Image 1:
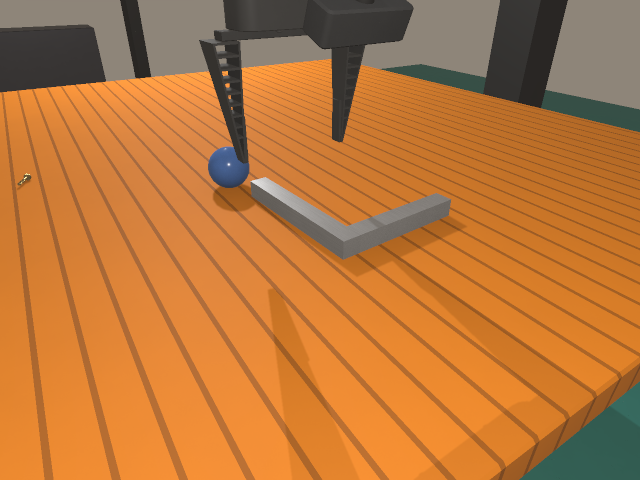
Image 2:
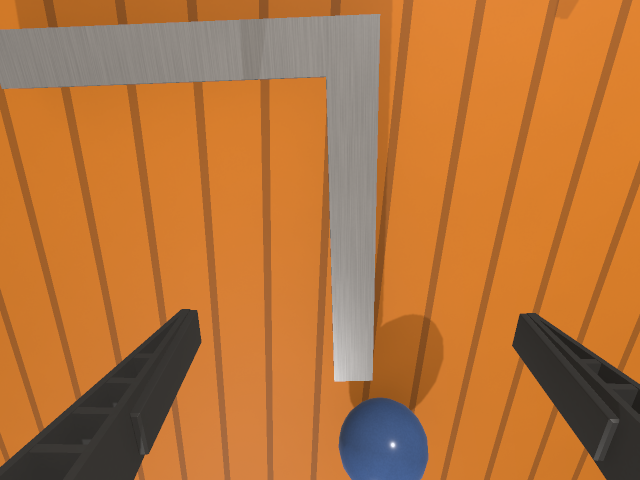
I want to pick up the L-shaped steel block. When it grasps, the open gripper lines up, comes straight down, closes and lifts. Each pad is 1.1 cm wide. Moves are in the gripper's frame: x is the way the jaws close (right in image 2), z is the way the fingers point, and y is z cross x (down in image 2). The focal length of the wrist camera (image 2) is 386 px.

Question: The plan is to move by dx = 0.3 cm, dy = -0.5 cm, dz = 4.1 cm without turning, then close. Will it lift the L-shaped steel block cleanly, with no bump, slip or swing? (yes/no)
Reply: no

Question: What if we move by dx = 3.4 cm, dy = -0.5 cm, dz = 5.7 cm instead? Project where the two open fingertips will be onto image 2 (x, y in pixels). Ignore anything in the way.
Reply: (323, 234) and (537, 236)
